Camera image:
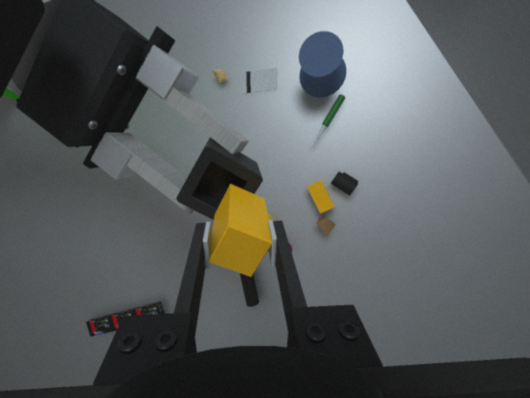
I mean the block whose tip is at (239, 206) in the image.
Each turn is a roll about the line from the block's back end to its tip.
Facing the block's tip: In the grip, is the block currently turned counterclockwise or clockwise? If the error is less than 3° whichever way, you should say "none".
Counterclockwise

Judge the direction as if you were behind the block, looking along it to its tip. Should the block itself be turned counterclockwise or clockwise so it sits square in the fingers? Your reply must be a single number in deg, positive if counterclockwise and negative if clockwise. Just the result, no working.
+26.7
